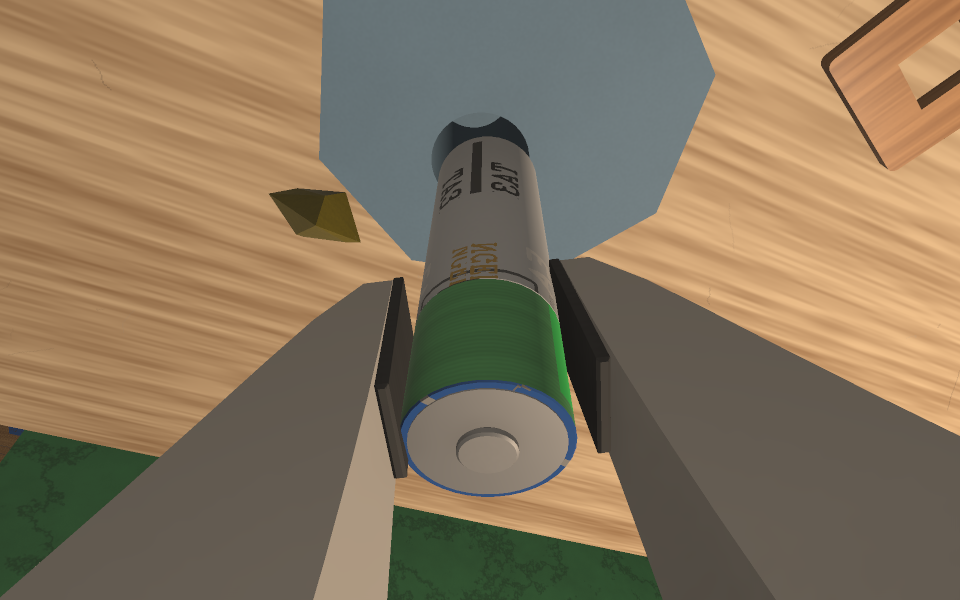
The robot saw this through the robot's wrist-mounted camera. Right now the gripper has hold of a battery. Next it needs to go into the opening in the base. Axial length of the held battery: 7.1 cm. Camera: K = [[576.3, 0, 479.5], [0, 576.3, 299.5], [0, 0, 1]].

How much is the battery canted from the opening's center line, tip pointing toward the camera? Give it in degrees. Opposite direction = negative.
-1
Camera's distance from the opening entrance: 13.4 cm
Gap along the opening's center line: 9.3 mm
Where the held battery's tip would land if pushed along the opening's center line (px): (485, 164)
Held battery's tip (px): (487, 183)
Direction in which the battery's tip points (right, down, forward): [0.01, -0.60, 0.80]
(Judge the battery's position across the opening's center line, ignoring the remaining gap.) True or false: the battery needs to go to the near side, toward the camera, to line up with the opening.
True
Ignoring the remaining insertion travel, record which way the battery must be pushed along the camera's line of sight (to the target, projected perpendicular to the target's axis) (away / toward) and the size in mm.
Toward, 1.0 mm
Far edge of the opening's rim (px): (484, 204)
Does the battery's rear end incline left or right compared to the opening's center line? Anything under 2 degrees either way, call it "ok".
Left
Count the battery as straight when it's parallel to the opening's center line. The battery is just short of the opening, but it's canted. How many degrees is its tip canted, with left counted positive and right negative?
-3°
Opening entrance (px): (480, 160)
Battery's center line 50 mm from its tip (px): (487, 335)
